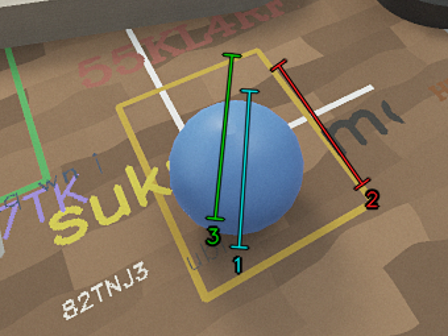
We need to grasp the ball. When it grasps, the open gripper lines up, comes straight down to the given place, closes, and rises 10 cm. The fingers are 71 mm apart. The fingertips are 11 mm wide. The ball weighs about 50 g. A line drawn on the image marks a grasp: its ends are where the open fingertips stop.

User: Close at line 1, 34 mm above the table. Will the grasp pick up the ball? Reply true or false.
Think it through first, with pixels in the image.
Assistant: Open fingertips: (249, 91) and (239, 247)
Way in: clear.
The fingers overlap it by 21 mm from their tips.
Width at the pads: 51 mm
Once gripped, the pads press on it about 10° from head-on.
Weight: about 50 g
Center of mass: (237, 167), 4 mm horizontally from the middle of where it's gripped
The pads can hold that.
Answer: true
